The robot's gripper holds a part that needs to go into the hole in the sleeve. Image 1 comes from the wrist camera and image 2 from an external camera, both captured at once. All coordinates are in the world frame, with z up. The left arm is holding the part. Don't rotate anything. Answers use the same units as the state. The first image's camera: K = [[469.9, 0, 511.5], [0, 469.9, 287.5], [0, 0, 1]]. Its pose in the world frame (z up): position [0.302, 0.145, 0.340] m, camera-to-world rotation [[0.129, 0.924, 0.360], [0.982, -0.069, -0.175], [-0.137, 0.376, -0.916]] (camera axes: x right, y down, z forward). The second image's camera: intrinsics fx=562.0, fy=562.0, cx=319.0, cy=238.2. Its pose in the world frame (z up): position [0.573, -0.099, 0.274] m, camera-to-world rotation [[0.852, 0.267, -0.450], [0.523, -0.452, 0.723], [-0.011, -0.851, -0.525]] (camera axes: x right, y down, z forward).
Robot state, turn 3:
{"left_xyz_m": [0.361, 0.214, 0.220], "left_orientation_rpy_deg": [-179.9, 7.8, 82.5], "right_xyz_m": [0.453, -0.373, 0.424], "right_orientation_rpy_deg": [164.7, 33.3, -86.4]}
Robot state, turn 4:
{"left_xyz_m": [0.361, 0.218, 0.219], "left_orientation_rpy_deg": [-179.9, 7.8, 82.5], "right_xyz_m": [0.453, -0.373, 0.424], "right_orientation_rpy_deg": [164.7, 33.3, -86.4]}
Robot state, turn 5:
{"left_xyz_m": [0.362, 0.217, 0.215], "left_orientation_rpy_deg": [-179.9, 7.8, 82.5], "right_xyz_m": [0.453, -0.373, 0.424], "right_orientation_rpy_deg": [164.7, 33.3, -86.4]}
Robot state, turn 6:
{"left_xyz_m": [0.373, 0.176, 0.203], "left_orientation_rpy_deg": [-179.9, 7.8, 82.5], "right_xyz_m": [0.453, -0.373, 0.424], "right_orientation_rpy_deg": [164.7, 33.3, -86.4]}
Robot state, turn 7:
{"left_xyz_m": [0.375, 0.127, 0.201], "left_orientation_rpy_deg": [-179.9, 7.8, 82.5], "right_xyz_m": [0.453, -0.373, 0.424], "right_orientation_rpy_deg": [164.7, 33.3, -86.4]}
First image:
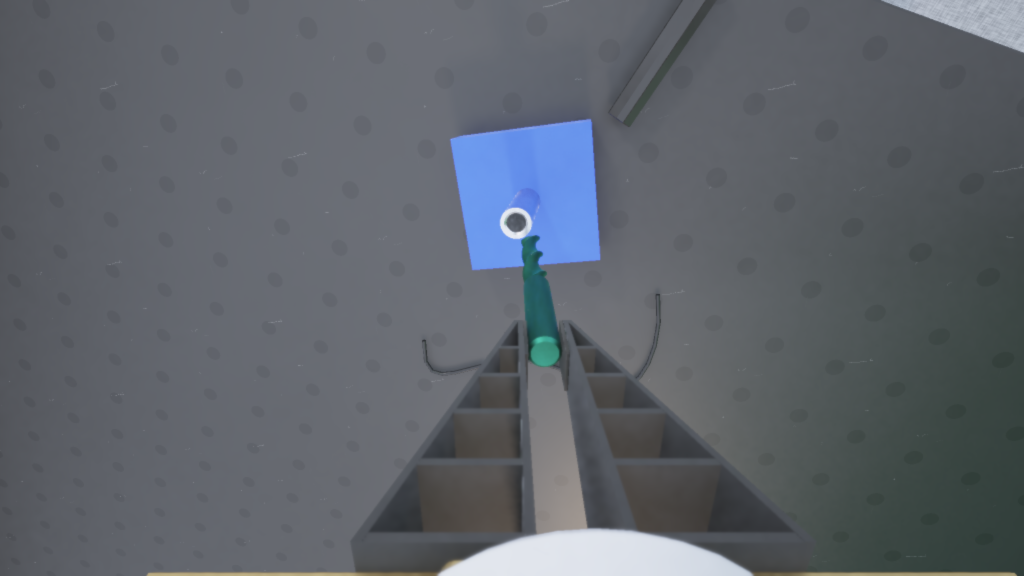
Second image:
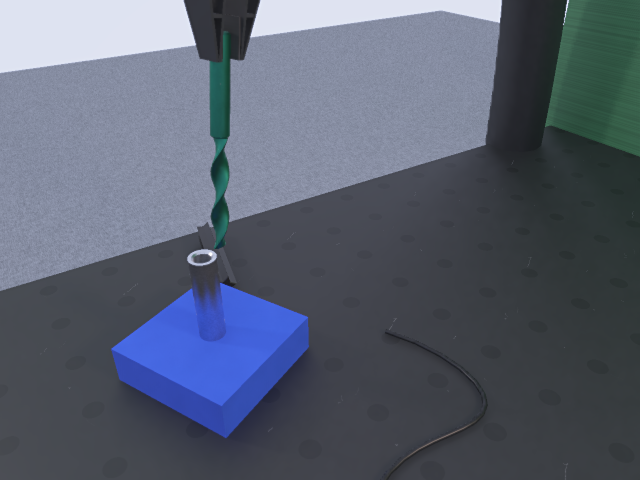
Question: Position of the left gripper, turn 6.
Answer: [0.373, 0.176, 0.203]
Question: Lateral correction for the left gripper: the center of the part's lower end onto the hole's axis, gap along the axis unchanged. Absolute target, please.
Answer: [0.367, 0.119, 0.201]
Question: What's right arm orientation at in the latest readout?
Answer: [164.7, 33.3, -86.4]
